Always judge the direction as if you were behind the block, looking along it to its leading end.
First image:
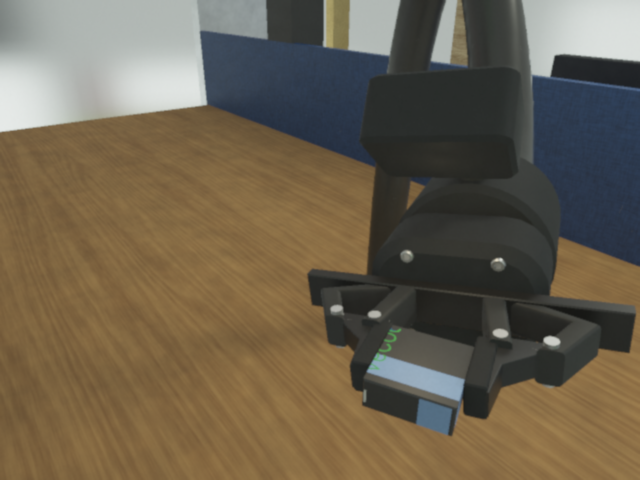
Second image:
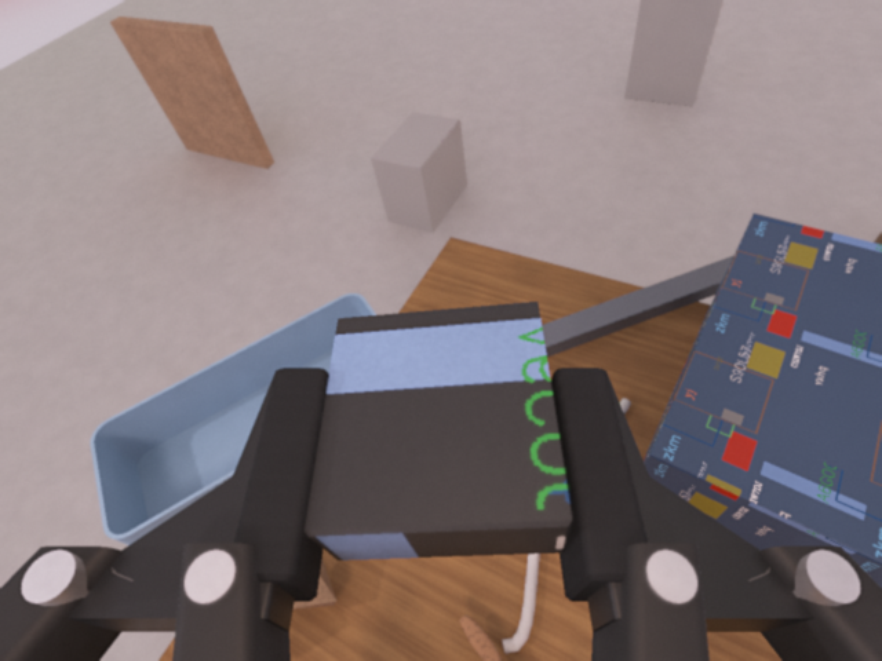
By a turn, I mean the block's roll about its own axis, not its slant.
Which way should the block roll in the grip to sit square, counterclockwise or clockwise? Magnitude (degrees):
Clockwise, 8°

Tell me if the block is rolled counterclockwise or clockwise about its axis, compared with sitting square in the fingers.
Counterclockwise
